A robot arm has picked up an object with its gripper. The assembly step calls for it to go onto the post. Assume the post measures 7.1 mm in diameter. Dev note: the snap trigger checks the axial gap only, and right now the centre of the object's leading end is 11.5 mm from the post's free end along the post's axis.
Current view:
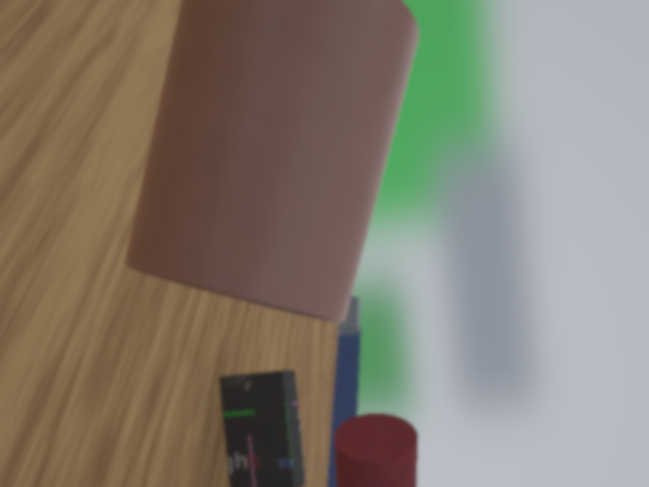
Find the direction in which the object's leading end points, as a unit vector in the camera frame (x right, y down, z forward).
[-0.26, 0.96, 0.12]
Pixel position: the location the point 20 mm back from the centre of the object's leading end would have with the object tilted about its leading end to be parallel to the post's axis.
(200, 3)
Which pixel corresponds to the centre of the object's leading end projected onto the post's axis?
(375, 311)
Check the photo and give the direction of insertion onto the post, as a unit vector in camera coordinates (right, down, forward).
[0.01, 0.86, 0.51]
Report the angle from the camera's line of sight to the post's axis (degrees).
54 degrees
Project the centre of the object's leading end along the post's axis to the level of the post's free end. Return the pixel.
(253, 415)
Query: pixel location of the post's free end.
(376, 436)
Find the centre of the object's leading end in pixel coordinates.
(238, 295)
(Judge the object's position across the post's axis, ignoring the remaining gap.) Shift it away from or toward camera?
Toward
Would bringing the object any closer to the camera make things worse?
No
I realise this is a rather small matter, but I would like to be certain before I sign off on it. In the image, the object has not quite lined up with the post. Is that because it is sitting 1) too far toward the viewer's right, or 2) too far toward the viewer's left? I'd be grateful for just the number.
2
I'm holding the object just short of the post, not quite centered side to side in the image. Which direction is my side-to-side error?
Leftward.
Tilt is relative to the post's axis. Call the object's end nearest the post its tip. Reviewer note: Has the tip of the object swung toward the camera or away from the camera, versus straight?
The tip has swung 22° toward the camera.
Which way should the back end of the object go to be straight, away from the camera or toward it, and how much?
Toward the camera, 22 degrees.
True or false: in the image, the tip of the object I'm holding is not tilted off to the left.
False
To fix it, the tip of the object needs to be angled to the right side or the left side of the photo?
It needs to be angled to the right side.
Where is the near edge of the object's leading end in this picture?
(241, 301)
